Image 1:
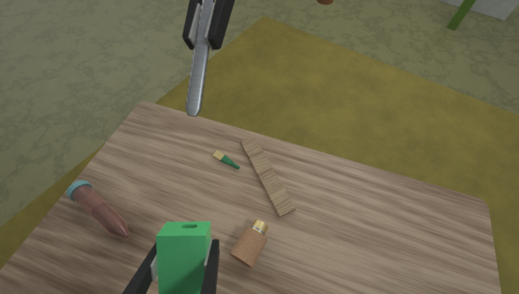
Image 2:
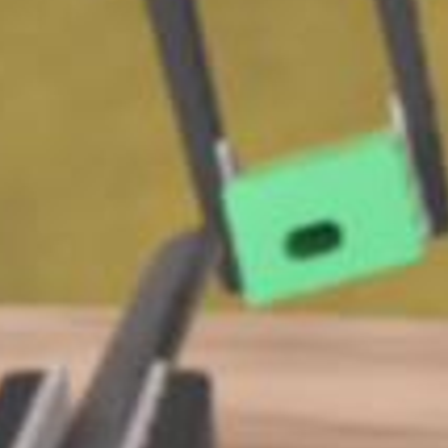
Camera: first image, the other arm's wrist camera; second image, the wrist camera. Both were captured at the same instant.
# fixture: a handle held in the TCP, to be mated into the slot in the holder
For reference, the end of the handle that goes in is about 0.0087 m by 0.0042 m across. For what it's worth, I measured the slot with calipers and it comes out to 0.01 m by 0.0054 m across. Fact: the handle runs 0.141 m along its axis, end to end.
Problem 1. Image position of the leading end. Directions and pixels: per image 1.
(192, 115)

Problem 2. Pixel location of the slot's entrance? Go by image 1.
(189, 226)

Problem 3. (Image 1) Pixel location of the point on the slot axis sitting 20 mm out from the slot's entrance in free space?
(188, 195)

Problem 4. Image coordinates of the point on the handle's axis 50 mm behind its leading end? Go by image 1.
(204, 32)

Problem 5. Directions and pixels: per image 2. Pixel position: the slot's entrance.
(313, 240)

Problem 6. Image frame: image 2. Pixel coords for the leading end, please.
(192, 238)

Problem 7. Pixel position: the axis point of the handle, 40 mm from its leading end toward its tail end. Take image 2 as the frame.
(117, 409)

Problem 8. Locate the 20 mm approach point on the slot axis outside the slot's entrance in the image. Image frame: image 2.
(301, 258)

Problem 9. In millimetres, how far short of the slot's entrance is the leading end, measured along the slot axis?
69 mm

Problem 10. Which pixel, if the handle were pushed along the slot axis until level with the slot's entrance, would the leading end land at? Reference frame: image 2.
(260, 180)

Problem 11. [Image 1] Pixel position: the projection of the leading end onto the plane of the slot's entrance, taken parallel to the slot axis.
(195, 234)

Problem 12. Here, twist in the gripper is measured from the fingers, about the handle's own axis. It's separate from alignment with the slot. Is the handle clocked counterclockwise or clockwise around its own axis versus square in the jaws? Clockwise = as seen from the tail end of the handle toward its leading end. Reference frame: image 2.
counterclockwise

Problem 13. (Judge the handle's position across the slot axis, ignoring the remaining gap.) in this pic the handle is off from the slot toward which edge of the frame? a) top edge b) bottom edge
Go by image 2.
a

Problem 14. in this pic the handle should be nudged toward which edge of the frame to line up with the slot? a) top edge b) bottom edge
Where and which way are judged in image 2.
b

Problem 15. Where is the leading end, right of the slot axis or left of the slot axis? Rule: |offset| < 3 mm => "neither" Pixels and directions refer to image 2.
left

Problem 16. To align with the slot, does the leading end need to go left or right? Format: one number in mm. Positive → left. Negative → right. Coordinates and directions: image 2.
-9

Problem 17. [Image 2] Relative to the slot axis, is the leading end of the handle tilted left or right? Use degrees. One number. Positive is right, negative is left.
1

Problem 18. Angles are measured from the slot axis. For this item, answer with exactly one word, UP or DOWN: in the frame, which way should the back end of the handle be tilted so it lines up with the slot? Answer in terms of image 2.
UP

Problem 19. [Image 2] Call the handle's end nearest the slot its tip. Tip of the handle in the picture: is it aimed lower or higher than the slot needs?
higher

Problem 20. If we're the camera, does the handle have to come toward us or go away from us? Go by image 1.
away from us
